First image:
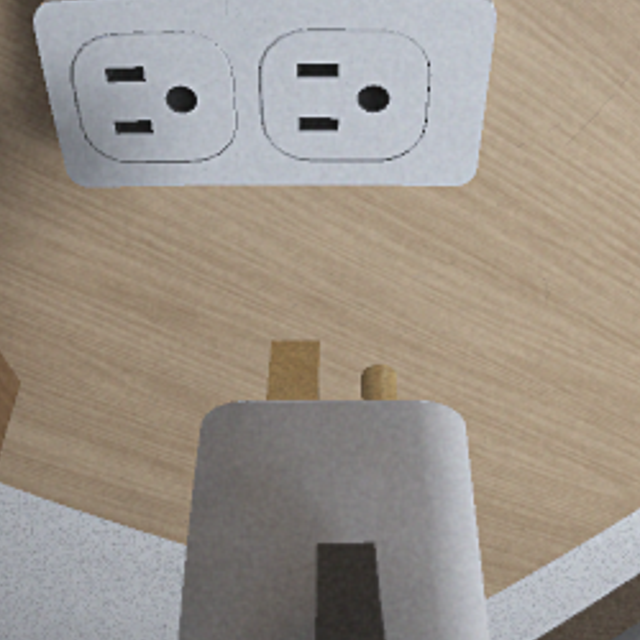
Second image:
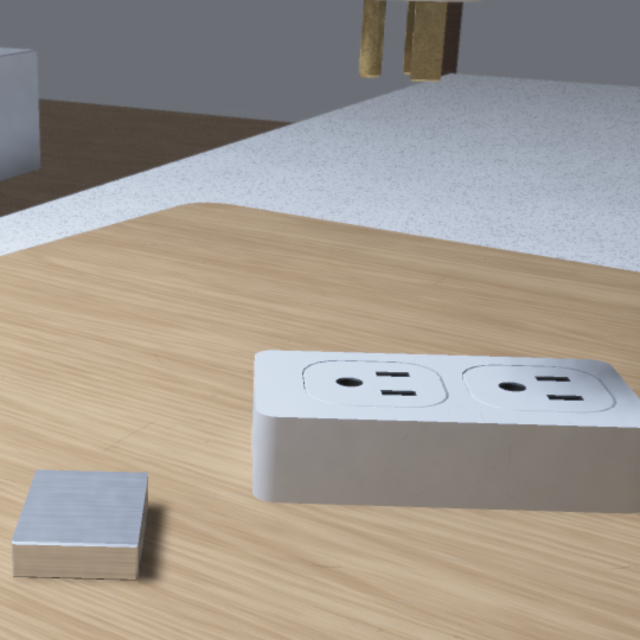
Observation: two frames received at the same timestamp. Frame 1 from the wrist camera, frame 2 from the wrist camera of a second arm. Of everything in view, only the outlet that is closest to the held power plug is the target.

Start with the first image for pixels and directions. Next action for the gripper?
It's lined up and straight, so slide it straight in.
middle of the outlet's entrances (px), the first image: (344, 98)
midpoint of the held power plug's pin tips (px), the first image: (335, 373)
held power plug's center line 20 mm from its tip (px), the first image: (334, 498)
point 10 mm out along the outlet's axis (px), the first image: (342, 125)
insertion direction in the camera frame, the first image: [-0.08, -0.73, 0.68]
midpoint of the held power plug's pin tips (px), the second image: (397, 77)
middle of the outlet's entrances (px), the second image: (374, 382)
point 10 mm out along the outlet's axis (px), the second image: (377, 343)
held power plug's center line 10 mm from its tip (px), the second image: (400, 28)
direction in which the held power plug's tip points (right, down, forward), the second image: [-0.02, 0.92, 0.39]
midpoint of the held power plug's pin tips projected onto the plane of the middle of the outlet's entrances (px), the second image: (373, 382)
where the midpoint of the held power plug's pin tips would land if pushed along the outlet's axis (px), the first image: (344, 99)
